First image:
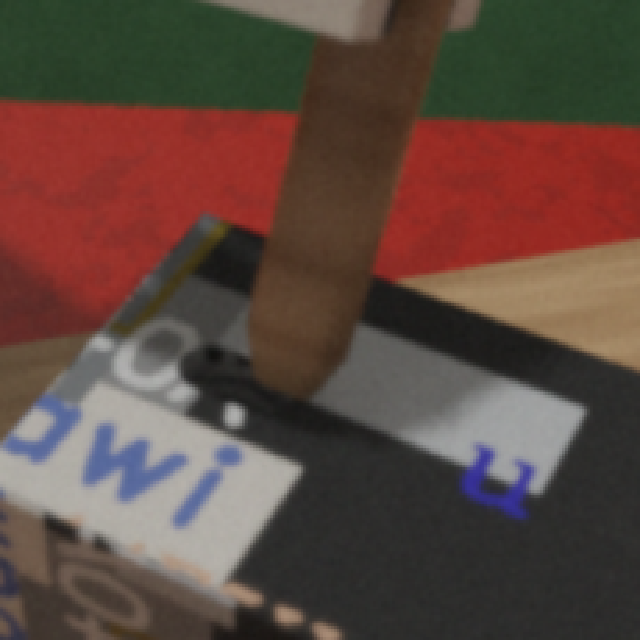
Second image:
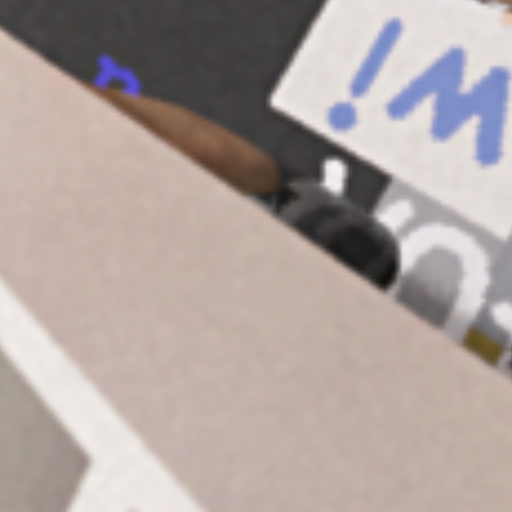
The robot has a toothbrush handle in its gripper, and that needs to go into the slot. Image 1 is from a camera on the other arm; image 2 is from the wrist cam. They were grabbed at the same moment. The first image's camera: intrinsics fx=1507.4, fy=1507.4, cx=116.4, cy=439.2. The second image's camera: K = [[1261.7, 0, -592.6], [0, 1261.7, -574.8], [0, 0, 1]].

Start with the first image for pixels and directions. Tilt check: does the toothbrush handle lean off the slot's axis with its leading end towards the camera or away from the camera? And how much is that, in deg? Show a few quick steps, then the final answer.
If it were straight, the toothbrush handle would be seen about 44° from end-on
It's seen about 63° from end-on
Its tail end leans 63 - 44 = 19° away from the camera, so its leading end points towards the camera
So: 19° towards

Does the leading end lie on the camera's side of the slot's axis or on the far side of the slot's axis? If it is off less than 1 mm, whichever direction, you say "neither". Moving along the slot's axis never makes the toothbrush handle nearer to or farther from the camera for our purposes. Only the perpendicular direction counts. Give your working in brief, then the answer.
The first image: leading end at (284,385), slot at (234,378)
The second image: leading end at (252,163), slot at (331,237)
Let g be the gap along the axis, d the offset away from the first image's camera, and s the offset to the right in the first image
s ≈ 4.0 mm
In the first image it looks -0.4 mm out along the axis: 0.69 g + 0.72 d - 0.02 s = -0.4
In the second image it looks 5.6 mm out along the axis: 0.69 g - 0.35 d + 0.63 s = 5.6
Solving: g = 2.9 mm, d = -3.2 mm
So: camera's side

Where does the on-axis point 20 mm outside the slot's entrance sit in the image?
(240,187)

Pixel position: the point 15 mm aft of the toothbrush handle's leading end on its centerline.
(331,211)

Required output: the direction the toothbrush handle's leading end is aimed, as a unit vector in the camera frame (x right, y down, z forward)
[-0.18, 0.84, 0.51]

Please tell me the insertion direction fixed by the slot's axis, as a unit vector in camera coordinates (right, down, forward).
[0.04, 0.66, 0.75]

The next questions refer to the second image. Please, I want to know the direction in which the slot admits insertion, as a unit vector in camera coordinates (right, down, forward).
[0.80, 0.60, 0.04]

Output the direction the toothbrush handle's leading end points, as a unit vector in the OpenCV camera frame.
[0.96, 0.27, 0.06]

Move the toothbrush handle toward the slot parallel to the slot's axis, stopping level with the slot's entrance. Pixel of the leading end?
(281,185)

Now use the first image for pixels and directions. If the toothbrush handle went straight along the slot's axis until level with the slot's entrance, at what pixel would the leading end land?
(282,409)

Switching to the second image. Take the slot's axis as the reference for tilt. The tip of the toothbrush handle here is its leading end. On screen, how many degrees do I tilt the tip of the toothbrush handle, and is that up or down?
21°, down

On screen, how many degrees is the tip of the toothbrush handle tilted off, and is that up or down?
21°, up

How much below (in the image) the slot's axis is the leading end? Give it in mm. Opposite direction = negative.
-0.8

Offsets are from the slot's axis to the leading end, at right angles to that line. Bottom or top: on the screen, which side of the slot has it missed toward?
top
